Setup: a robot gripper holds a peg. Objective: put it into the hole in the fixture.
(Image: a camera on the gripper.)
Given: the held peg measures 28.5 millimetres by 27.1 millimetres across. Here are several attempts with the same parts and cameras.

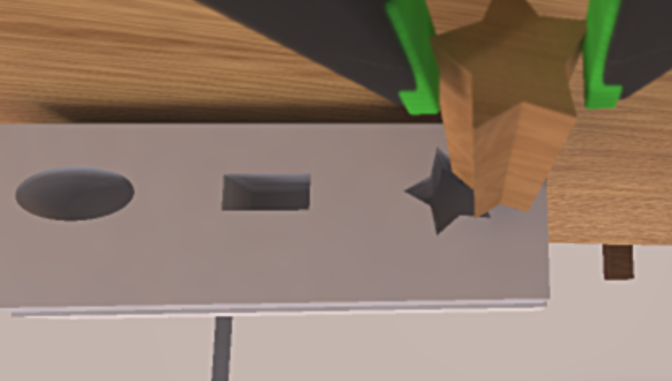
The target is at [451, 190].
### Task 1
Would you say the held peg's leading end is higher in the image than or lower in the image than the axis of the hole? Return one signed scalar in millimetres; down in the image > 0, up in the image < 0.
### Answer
-2
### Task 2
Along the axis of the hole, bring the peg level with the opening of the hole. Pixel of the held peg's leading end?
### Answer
[496, 185]

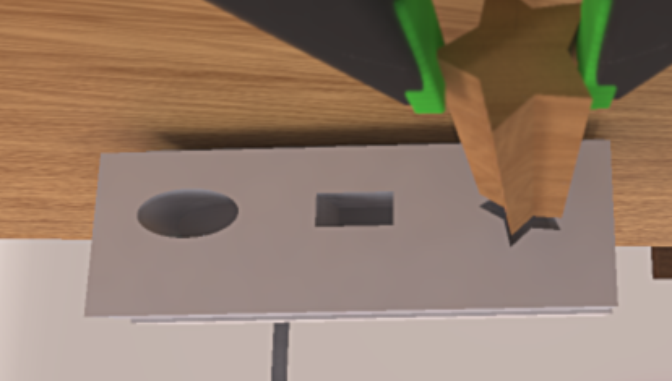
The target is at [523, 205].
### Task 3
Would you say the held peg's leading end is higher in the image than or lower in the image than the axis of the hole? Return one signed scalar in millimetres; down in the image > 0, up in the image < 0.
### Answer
0
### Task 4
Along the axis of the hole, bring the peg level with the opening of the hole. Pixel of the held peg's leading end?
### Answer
[525, 205]

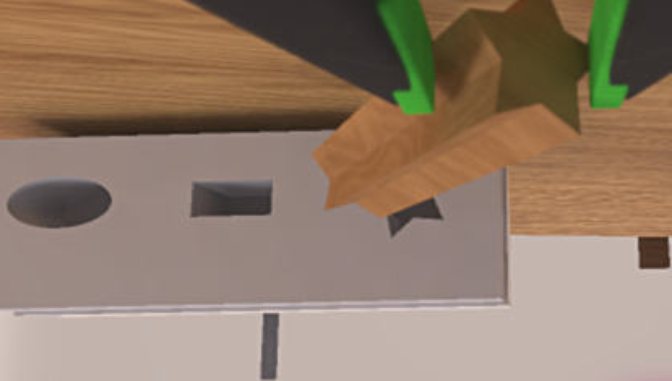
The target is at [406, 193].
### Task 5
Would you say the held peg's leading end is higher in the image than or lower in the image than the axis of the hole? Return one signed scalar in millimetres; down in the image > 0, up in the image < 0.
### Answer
0
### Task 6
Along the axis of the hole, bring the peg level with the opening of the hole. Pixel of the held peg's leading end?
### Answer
[377, 194]

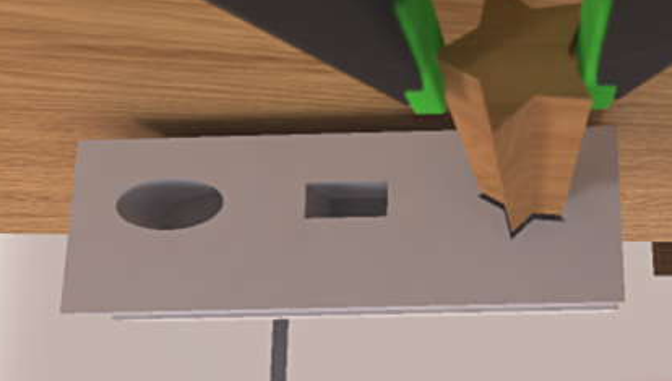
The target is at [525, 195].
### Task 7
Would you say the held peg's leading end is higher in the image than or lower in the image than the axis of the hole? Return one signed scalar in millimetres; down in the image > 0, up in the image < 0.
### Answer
0
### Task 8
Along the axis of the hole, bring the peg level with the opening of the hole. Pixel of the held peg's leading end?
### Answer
[525, 195]

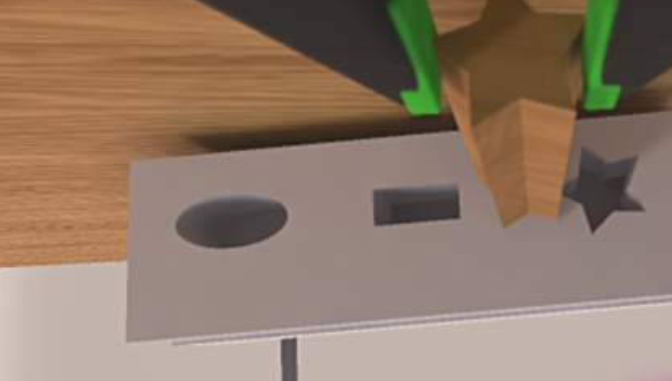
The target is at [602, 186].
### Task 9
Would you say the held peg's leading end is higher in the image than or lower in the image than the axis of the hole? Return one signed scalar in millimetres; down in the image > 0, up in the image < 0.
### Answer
1
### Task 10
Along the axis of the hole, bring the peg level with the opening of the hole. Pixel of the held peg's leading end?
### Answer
[524, 189]

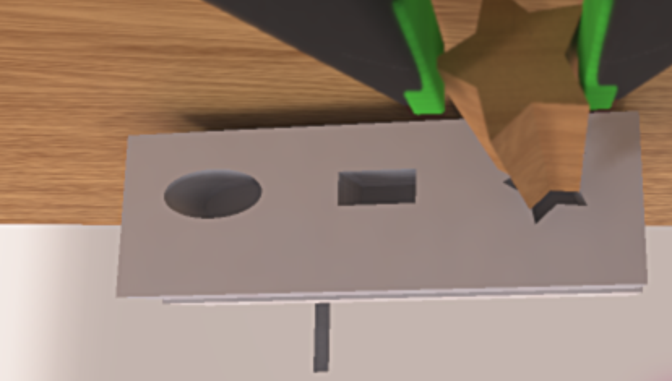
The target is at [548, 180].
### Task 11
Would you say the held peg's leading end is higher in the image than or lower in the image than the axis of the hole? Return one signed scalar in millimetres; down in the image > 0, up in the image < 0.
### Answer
-2
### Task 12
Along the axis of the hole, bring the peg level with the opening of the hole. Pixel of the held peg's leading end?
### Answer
[543, 175]

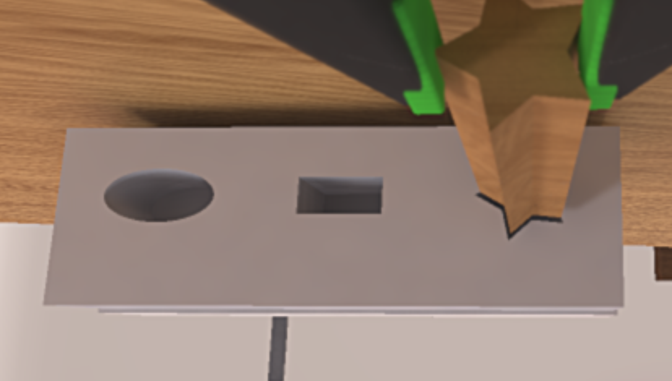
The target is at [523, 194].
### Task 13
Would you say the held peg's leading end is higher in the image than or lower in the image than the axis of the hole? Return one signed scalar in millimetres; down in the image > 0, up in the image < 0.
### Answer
-1
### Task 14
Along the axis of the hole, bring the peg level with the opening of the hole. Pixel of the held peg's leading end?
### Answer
[524, 192]

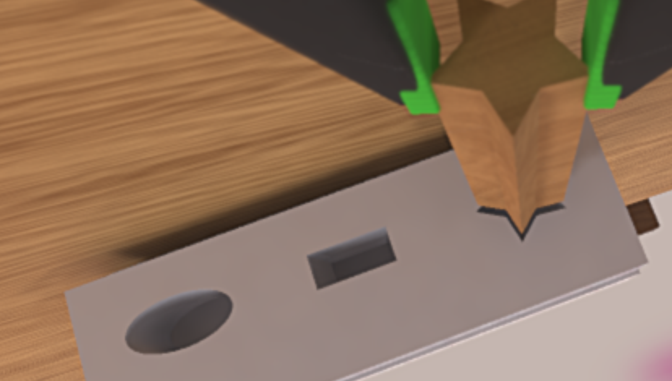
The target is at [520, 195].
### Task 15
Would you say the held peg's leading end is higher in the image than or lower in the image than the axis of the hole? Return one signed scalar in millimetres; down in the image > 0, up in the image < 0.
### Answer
0
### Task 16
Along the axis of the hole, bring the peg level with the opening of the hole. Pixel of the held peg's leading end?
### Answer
[520, 196]
